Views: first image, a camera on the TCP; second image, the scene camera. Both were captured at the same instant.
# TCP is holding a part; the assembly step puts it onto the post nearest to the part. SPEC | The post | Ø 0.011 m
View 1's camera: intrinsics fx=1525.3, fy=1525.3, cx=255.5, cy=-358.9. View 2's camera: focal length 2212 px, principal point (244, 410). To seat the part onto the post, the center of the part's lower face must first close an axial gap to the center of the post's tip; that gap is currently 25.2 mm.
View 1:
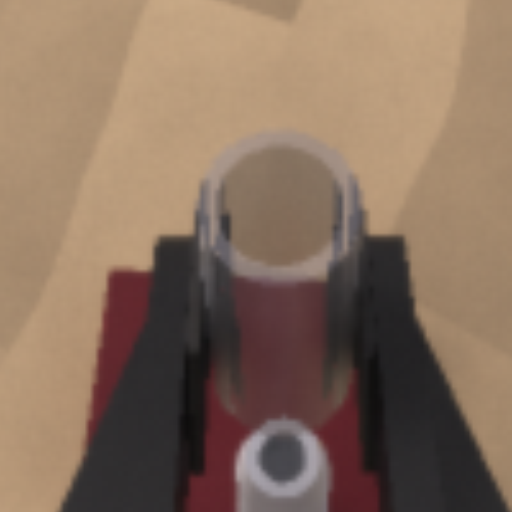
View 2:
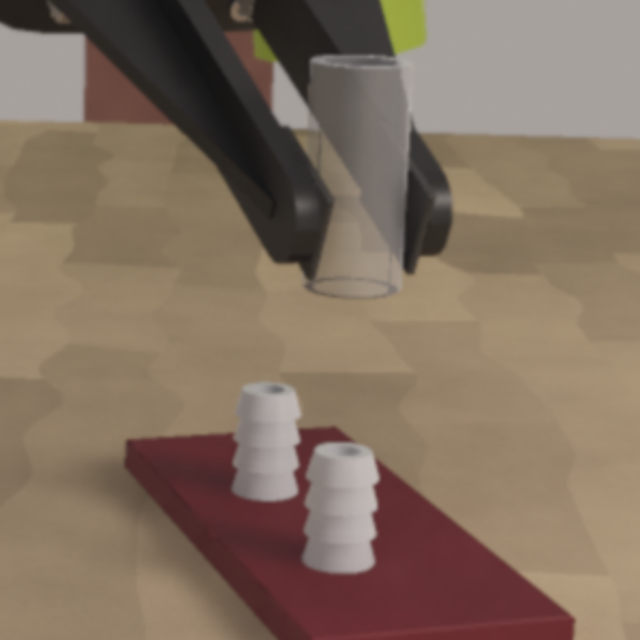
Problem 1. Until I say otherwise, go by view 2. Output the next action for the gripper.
It's lined up and straight, so guide it straight on.
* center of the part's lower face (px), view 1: (281, 363)
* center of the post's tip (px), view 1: (282, 457)
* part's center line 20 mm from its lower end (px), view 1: (280, 274)
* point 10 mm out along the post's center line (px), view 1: (282, 422)
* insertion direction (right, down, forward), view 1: [0.02, 0.74, 0.67]
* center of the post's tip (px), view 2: (343, 450)
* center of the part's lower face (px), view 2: (351, 288)
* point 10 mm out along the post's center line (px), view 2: (346, 387)
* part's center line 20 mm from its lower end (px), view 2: (357, 153)
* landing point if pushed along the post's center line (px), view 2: (343, 450)
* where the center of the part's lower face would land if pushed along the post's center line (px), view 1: (282, 457)
